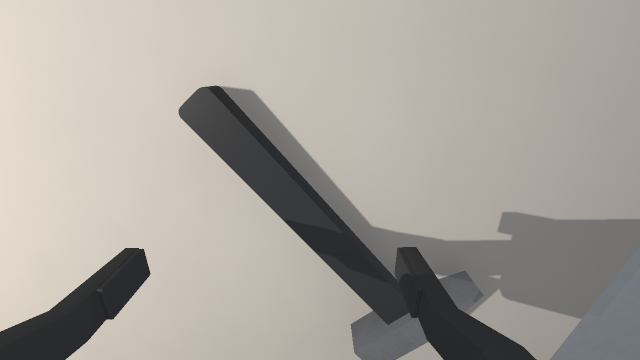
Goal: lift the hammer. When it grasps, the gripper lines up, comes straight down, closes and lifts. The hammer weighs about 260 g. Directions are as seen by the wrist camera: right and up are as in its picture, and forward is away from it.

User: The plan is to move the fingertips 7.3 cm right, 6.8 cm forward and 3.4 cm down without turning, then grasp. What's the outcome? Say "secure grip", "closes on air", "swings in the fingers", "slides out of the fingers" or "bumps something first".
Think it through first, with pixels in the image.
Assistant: Open fingertips: (335, 284) and (483, 283)
Their height above the table: 0.7 cm
Way in: clear.
The fingers overlap it by 1.4 cm from their tips.
Width at the pads: 7.3 cm
Once gripped, the pads press on it about 15° from head-on.
Weight: about 260 g
Center of mass: (394, 311), 2.2 cm horizontally from the middle of where it's gripped
The pads can hold that.
Answer: secure grip
